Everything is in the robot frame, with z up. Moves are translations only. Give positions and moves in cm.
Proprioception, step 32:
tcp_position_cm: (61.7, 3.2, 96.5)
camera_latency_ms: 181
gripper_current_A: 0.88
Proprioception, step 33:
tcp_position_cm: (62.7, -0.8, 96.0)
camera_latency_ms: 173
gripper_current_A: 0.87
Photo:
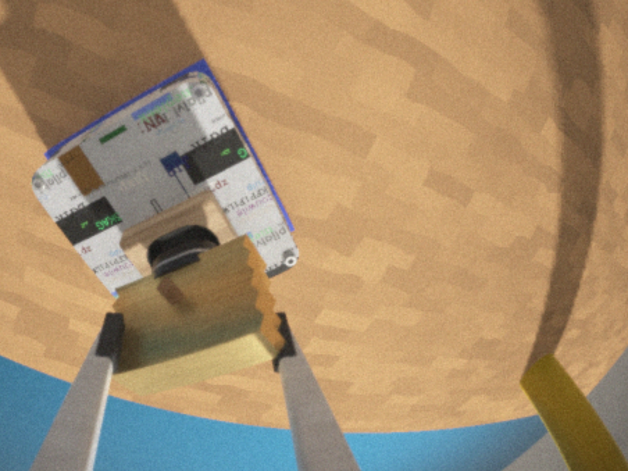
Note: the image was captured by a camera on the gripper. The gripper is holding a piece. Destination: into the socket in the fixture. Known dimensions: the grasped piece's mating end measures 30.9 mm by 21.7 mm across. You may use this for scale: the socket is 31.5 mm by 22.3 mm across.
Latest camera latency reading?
173 ms

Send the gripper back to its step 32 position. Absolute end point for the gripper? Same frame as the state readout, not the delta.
(61.7, 3.2, 96.5)
